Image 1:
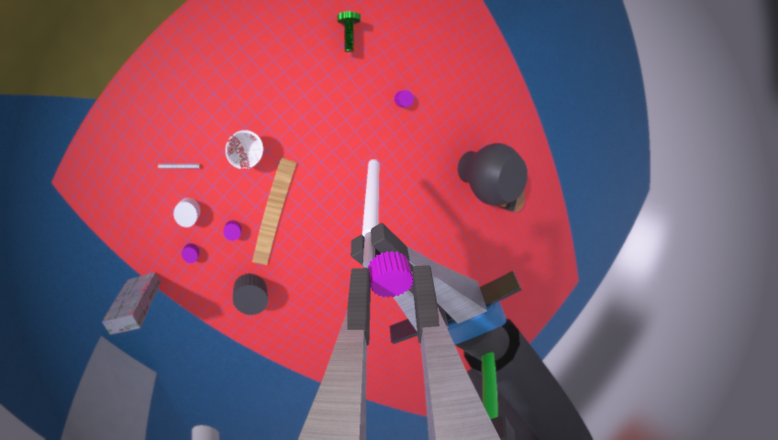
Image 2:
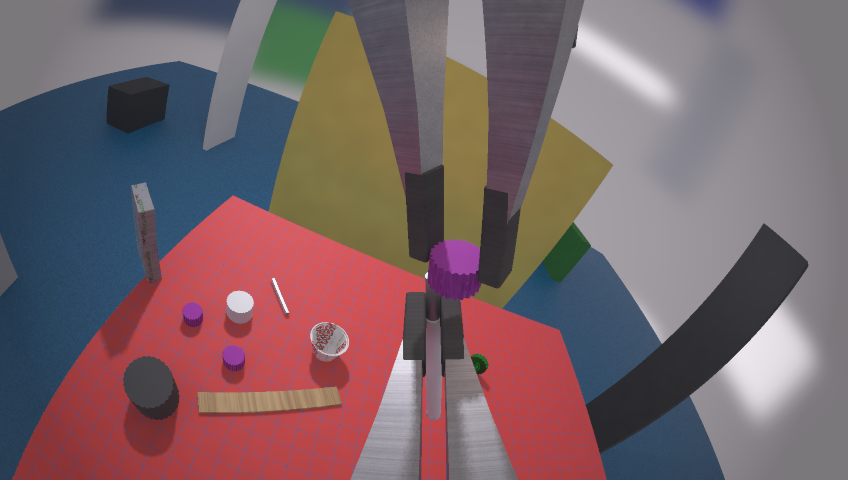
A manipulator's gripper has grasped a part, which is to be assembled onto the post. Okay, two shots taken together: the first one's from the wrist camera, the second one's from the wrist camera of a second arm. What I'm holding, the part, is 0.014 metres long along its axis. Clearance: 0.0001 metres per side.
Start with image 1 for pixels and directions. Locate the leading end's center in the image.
x=388, y=266
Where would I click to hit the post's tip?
x=368, y=264
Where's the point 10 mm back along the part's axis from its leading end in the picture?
x=391, y=279
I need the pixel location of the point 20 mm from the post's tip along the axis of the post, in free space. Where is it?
x=367, y=292
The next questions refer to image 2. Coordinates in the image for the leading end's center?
x=454, y=280
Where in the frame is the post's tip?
x=432, y=275
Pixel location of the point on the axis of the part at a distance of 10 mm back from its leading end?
x=457, y=262
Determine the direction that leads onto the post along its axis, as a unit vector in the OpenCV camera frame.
[0.03, 0.86, 0.50]
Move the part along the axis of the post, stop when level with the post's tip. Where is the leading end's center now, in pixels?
x=454, y=283
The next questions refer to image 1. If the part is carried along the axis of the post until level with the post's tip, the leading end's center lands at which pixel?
x=388, y=263
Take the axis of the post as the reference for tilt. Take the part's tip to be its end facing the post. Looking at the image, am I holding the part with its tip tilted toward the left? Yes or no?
Yes
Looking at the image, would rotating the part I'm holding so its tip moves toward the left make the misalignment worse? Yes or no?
Yes
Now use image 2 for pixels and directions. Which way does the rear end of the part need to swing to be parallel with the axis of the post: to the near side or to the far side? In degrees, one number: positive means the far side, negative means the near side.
5
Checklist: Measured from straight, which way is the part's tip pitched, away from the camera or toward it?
The tip is pitched 5° away from the camera.
